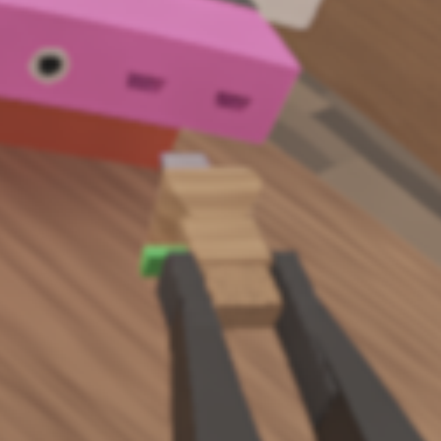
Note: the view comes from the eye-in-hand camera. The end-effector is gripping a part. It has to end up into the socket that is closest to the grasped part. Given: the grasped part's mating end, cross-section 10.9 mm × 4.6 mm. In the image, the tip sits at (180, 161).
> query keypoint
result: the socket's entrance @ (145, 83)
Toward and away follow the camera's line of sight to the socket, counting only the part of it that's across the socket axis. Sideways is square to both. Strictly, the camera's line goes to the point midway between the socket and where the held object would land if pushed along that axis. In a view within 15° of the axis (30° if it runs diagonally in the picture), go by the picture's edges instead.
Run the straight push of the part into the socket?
Not yet. Turn the part 10 degrees clockwise, as seen from its tail end. Then slide it straight in.
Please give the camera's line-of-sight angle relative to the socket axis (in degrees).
36
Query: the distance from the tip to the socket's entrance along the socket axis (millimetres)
32.6
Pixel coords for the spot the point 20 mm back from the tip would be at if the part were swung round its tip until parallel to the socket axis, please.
(205, 219)
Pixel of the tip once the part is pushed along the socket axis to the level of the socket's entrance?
(145, 83)
